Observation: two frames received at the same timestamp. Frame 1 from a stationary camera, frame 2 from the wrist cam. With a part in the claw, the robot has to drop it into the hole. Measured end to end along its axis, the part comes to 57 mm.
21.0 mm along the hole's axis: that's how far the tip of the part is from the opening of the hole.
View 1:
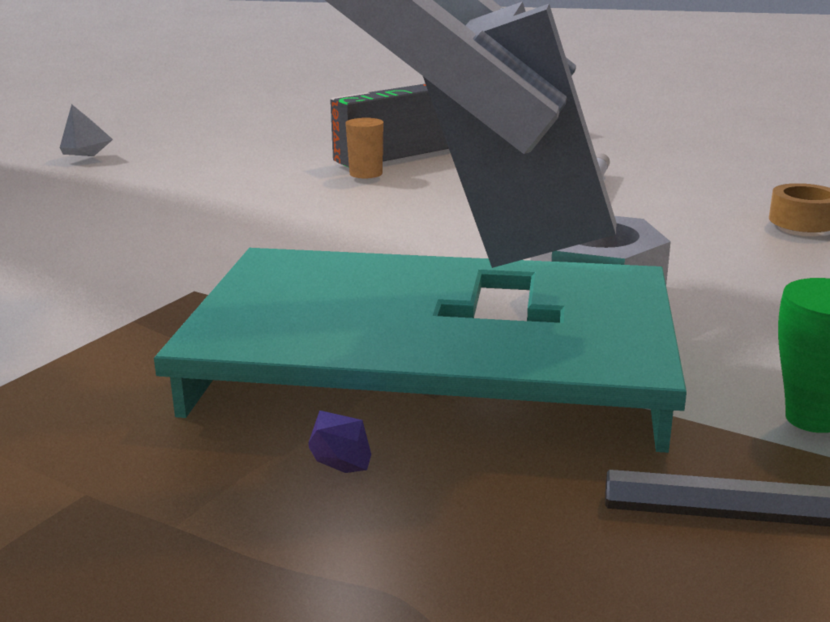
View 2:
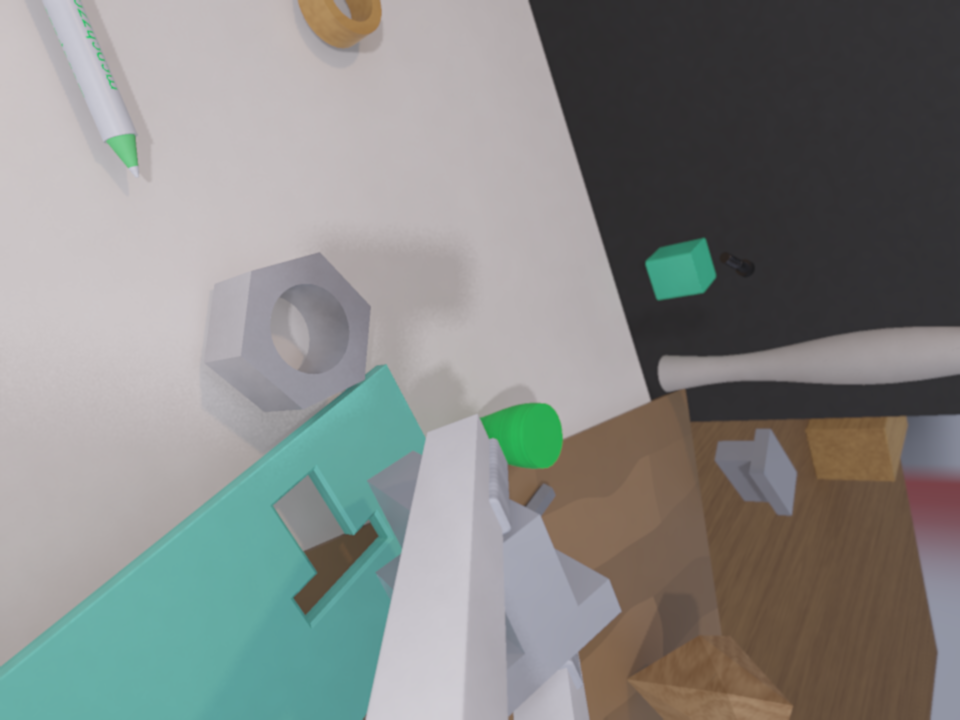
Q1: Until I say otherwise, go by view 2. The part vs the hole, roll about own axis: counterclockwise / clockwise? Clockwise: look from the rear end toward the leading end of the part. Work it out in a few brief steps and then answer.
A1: Across its leading end, its midline runs from (363, 550) to (462, 481)
Matched to the hole, that would run from (364, 552) to (461, 479)
So it's rolled about 3° clockwise
Answer: clockwise
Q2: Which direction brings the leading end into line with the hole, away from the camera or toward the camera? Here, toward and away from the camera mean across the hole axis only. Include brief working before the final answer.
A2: View 2: leading end at (414, 514), hole at (325, 534)
View 1: leading end at (556, 229), hole at (502, 293)
Let g be the gap along the axis, d the offset away from view 2's camera, and s the offset downward in view 2
s ≈ -8.0 mm
In view 2 it looks 21.9 mm out along the axis: 0.58 g + 0.82 d + 0.03 s = 21.9
In view 1 it looks 17.5 mm out along the axis: 0.92 g - 0.31 d - 0.25 s = 17.5
Solving: g = 21.0 mm, d = 12.2 mm
Answer: toward
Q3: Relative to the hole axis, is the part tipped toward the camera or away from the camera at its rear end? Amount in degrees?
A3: toward, 13°
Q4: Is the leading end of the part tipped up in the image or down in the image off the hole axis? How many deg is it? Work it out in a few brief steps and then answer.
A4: Leading end at (414, 514)
50 mm back along its center line: (520, 588)
If it were straight, that would be at (569, 530)
The difference has a component of 63.1 px down in the image
At about 4.96 px/mm, that's 63.1 / 4.96 = 12.7 mm
Its rear end leans asin(12.7 / 50) = 15° that way, so its leading end points up in the image
Answer: up, 15°
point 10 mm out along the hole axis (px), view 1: (503, 260)
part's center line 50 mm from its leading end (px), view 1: (496, 47)
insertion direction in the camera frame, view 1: [0.01, 0.91, 0.41]
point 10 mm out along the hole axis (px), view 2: (348, 537)
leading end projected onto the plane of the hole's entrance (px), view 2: (366, 509)
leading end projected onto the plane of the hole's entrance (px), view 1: (553, 301)
